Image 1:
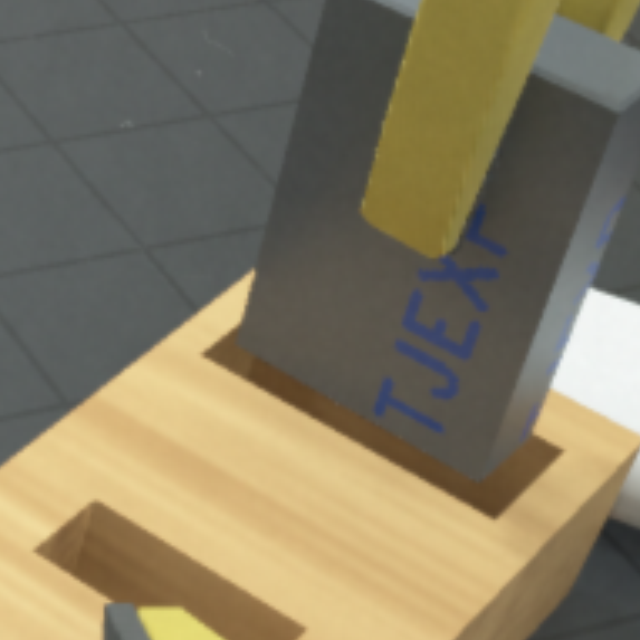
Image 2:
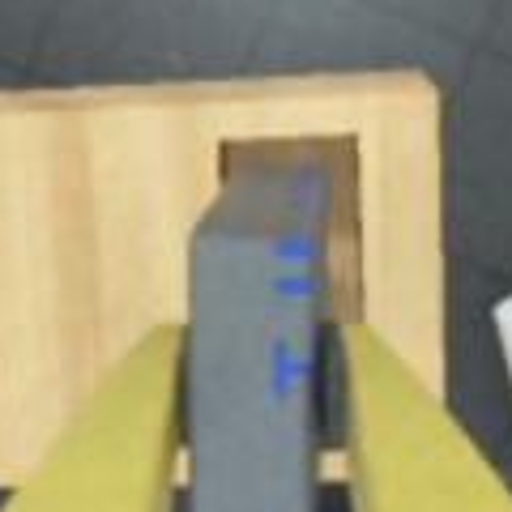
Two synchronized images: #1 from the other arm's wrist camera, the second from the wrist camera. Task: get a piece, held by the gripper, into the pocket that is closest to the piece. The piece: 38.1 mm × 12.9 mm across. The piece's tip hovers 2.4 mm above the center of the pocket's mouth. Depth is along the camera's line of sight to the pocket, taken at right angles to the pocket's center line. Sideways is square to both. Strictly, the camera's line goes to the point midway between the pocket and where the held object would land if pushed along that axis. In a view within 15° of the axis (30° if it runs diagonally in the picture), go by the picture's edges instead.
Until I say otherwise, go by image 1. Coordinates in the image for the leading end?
(378, 393)

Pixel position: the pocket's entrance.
(379, 401)

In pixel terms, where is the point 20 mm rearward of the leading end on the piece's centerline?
(416, 277)

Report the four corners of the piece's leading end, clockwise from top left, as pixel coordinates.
(240, 347), (288, 311), (522, 440), (475, 481)

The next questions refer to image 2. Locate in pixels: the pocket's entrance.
(294, 290)

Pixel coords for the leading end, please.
(283, 294)

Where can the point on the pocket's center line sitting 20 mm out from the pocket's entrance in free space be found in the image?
(293, 327)

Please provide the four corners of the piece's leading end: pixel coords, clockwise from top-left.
(243, 167), (325, 168), (322, 419), (242, 416)

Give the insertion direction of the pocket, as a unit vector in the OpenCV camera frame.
[0.11, -0.22, 0.97]

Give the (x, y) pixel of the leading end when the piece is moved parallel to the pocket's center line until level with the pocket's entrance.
(283, 290)

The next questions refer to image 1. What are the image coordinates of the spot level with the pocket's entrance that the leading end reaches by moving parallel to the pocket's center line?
(373, 406)

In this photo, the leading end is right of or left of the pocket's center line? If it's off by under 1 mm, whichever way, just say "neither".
neither

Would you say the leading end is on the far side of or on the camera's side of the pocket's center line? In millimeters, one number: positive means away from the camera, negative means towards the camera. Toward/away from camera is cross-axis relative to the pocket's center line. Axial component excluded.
-1.4

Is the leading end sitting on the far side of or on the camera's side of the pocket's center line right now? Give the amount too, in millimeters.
camera's side, 1.4 mm

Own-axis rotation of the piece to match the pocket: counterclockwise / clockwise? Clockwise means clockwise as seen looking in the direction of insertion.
counterclockwise

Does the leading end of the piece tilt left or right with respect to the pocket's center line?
right

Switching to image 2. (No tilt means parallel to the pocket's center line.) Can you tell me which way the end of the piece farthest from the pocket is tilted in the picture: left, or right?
Left

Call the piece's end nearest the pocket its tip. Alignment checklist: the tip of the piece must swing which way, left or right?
left
